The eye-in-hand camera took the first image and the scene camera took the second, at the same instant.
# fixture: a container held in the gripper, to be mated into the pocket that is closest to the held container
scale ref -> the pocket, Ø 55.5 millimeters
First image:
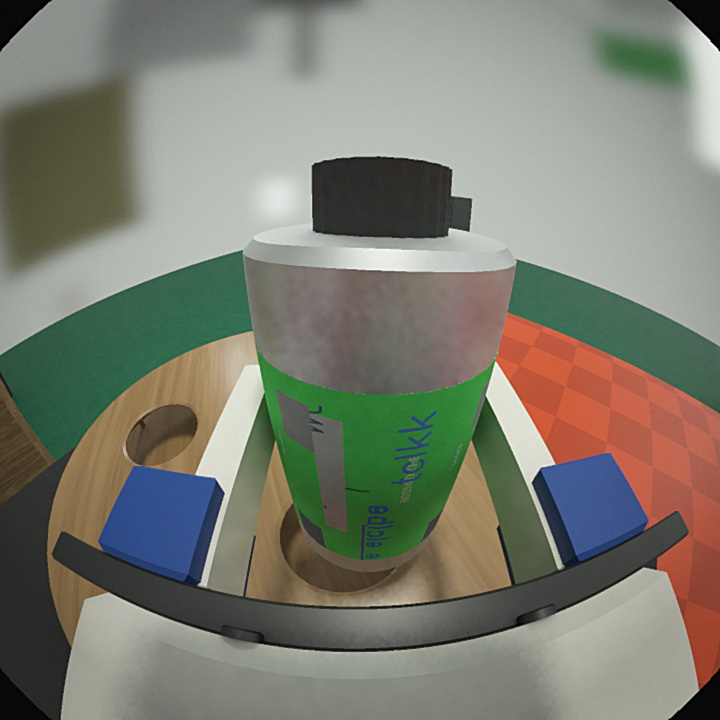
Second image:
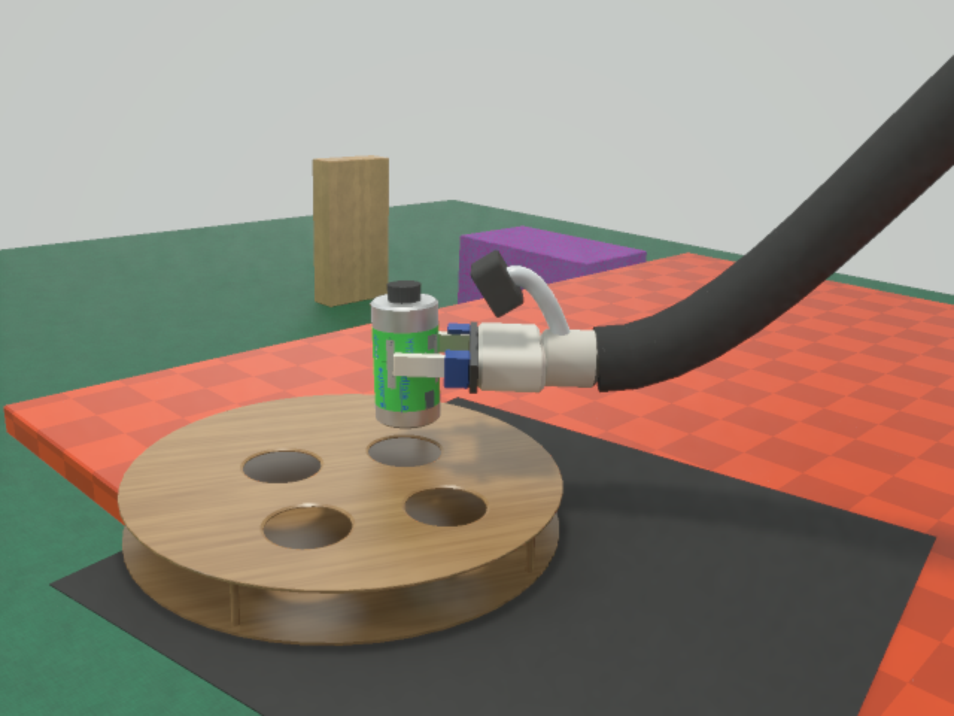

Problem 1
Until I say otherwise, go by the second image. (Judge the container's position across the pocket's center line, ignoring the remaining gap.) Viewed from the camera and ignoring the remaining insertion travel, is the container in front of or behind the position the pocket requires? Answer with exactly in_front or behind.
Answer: behind
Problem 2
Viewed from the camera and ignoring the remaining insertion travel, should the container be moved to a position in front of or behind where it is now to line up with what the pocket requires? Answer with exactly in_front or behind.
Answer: in_front
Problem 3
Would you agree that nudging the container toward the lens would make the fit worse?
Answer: No
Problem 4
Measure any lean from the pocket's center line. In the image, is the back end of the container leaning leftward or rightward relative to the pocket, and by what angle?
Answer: Leftward, 3°
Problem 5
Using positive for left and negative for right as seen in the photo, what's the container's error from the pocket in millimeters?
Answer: -2 mm
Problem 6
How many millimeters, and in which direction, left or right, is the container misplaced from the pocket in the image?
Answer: 2 mm, right
